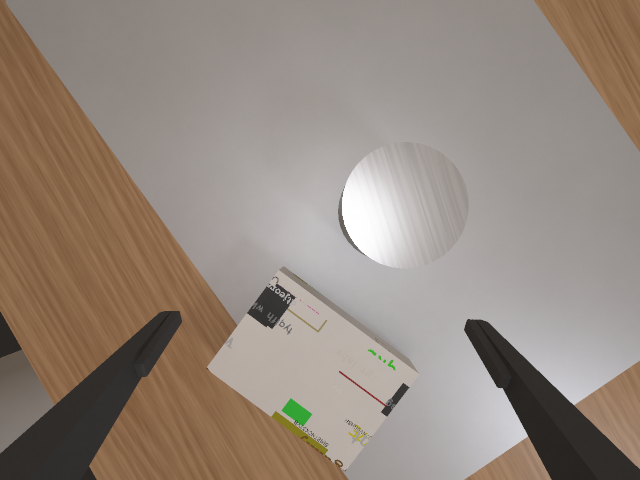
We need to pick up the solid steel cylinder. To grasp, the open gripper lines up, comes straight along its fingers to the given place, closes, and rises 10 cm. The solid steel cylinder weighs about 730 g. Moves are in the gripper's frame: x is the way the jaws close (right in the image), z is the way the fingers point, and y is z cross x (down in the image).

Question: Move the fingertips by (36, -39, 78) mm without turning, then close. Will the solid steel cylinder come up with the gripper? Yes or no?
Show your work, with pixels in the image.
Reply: Open fingertips: (316, 140) and (491, 144)
Their height above the table: 32 mm
Way in: clear.
The fingers overlap it by 8 mm from their tips.
They meet a corner or a slope.
That's too steep for friction to hold.
Answer: No

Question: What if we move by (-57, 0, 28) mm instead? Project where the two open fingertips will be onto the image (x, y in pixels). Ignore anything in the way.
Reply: (64, 260) and (278, 266)

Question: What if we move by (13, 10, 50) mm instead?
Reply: (263, 259) and (441, 264)

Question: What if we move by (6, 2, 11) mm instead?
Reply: (216, 296) and (468, 303)

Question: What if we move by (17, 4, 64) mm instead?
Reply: (275, 233) and (441, 237)

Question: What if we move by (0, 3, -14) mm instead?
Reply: (159, 360) and (485, 370)

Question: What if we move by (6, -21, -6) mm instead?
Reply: (178, 263) and (519, 272)
